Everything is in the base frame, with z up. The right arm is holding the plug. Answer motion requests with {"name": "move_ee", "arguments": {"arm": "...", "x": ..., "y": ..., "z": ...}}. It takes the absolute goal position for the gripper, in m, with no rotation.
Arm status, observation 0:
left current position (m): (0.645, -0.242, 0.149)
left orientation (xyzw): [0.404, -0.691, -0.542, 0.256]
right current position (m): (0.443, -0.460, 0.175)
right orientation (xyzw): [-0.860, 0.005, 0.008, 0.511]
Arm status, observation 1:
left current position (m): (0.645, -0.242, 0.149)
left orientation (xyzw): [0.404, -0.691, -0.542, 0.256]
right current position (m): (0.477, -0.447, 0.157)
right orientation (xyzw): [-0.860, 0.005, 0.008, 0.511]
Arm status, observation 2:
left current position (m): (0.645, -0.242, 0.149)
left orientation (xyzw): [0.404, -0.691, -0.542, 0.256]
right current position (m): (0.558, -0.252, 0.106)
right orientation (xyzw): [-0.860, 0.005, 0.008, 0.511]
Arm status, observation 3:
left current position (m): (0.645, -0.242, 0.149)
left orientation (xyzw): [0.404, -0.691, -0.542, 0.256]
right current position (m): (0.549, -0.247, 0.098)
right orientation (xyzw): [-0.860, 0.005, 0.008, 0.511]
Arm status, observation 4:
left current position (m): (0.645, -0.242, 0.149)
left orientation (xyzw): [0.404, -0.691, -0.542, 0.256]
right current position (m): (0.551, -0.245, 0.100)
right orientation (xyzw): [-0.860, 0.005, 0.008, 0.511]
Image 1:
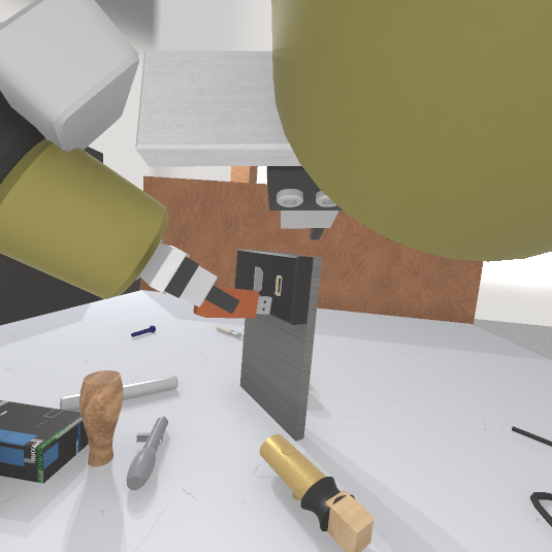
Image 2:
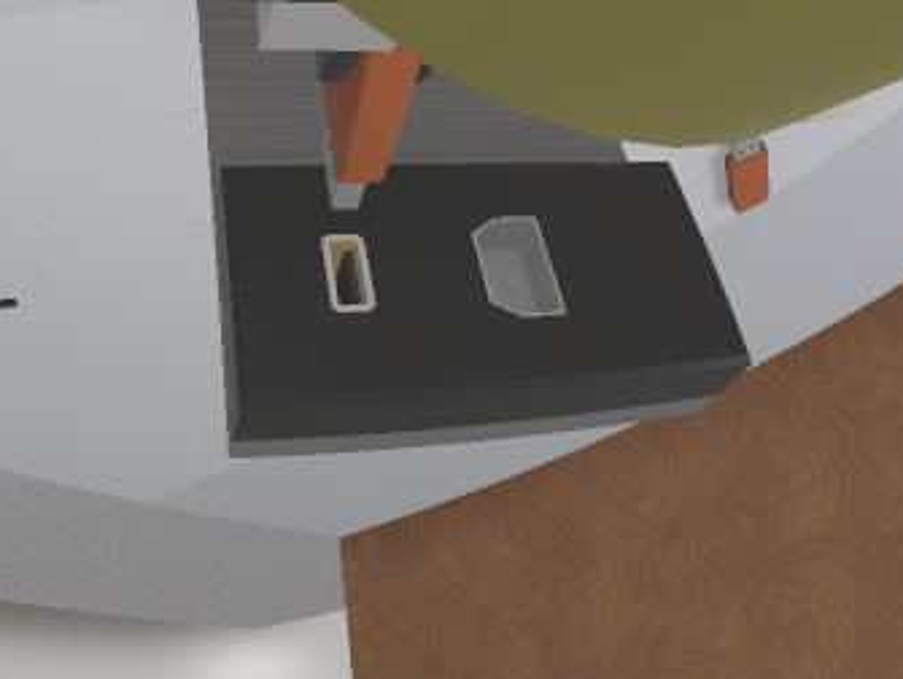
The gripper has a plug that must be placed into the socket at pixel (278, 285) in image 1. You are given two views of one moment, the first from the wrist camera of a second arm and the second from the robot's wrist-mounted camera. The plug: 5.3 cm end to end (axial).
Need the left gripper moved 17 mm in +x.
{"name": "move_ee", "arguments": {"arm": "left", "x": 0.662, "y": -0.242, "z": 0.149}}
